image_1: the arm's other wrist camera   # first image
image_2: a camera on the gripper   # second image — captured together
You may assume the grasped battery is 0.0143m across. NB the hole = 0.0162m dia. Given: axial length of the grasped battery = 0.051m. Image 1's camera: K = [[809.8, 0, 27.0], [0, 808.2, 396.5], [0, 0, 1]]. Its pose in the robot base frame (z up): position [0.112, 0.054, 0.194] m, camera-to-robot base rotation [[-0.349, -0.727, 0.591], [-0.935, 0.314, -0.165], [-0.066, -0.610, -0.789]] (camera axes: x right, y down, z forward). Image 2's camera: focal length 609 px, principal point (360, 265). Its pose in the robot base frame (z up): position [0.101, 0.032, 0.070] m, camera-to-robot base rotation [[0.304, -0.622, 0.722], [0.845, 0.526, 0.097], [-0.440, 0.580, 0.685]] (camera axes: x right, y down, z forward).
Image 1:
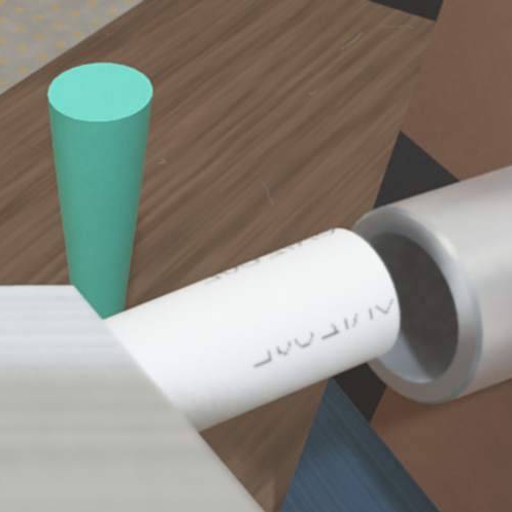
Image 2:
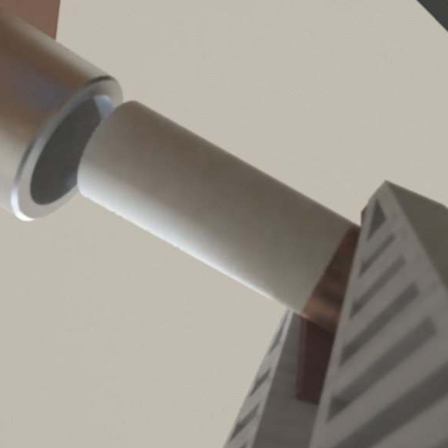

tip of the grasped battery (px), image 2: (110, 147)
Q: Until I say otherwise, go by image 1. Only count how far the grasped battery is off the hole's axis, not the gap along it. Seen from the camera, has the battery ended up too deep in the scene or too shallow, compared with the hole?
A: Too deep
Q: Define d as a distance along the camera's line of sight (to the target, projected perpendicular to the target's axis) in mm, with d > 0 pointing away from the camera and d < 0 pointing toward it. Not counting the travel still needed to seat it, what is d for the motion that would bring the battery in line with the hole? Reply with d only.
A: -2.2
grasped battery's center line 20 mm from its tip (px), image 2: (243, 222)
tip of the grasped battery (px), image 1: (357, 291)
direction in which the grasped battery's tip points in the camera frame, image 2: [-0.87, -0.49, -0.03]
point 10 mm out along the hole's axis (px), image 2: (143, 193)
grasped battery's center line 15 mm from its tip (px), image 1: (230, 343)
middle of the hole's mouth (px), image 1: (400, 308)
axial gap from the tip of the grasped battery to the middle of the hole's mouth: 2.6 mm
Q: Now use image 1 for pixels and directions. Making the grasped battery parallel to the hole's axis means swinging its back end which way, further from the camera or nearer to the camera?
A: nearer
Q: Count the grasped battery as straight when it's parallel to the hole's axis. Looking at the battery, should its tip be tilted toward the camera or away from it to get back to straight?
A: away
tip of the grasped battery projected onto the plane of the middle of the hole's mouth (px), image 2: (92, 137)
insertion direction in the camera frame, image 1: [0.93, -0.31, 0.17]
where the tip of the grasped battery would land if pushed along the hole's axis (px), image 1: (378, 284)
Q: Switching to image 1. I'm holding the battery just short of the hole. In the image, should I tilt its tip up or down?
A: Down
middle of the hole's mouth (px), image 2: (74, 151)
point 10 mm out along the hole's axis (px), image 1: (315, 337)
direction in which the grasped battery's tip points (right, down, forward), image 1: [0.92, -0.37, 0.11]
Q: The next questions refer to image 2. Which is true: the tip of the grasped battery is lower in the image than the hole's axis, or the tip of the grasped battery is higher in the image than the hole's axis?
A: higher
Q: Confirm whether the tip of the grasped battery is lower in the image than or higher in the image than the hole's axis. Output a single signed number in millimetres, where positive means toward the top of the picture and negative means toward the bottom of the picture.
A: 2.8
